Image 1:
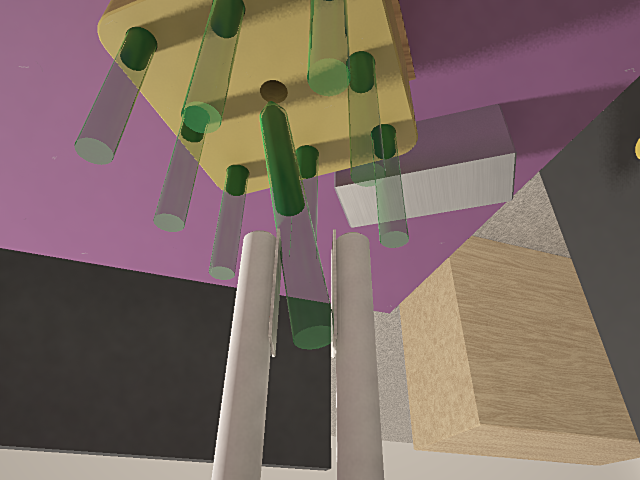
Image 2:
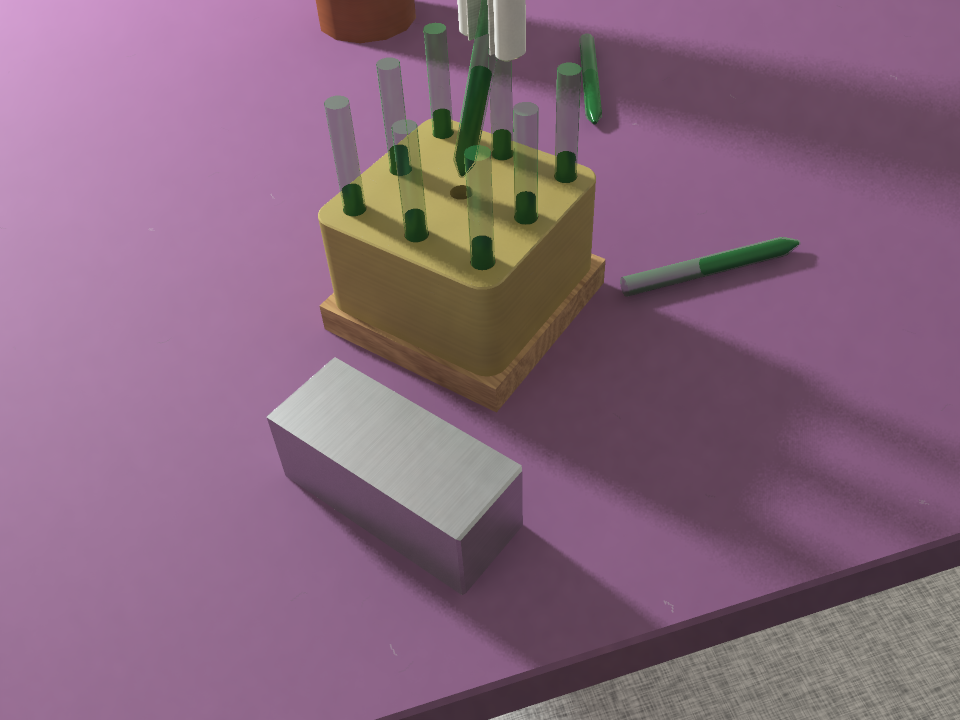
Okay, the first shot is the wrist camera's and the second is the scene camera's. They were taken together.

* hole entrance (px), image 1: (273, 91)
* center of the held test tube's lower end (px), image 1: (270, 103)
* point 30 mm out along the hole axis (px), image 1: (267, 145)
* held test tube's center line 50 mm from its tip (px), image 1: (287, 192)
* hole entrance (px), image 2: (461, 192)
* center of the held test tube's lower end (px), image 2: (461, 176)
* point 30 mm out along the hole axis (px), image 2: (457, 137)
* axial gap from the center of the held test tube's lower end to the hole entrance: 8.5 mm
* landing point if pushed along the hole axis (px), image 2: (462, 191)
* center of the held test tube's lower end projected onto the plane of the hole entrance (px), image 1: (272, 89)
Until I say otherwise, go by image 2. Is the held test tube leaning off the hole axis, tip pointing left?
yes
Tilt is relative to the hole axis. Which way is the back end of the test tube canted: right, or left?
It's canted right.
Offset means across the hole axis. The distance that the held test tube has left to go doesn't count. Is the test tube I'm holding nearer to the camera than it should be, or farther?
It's farther than it should be.
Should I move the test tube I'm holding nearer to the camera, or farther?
I should move it nearer.
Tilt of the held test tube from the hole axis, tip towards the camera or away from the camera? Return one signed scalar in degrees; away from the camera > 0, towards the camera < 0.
6
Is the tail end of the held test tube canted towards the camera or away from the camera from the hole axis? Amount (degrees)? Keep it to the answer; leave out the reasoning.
towards, 6°
